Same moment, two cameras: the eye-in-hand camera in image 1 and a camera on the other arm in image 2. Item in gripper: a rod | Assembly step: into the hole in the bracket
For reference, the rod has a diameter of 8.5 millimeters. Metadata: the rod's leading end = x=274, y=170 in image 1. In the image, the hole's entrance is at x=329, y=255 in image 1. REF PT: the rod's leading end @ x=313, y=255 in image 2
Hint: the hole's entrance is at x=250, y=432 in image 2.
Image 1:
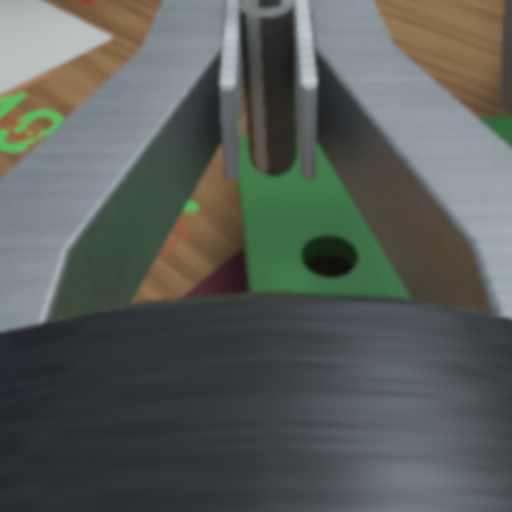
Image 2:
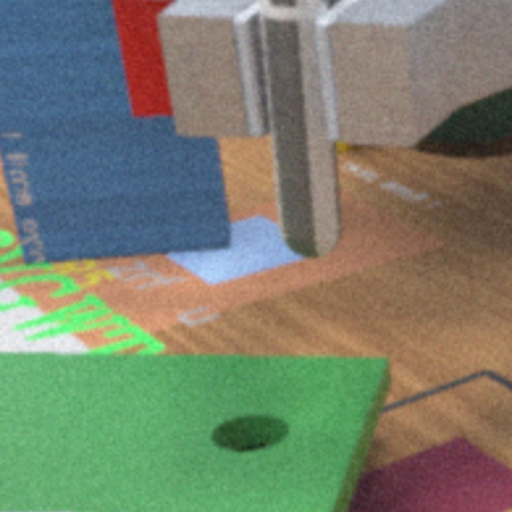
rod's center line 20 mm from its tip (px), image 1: x=269, y=75
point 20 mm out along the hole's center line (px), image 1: x=331, y=174
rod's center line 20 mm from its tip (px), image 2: x=302, y=115
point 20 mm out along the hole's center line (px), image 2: x=231, y=308
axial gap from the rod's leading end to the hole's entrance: 26.1 mm
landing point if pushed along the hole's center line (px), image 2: x=332, y=418
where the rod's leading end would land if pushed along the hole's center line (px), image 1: x=275, y=280
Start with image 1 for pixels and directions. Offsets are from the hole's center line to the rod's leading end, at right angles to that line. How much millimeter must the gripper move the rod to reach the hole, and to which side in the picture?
10.3 mm to the right
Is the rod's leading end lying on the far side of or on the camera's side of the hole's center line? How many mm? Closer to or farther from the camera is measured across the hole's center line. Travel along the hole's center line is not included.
6.4 mm to the camera's side
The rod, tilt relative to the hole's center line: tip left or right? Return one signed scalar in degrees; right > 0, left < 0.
1.7
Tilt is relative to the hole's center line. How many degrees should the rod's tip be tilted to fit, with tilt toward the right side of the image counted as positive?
-1.7°
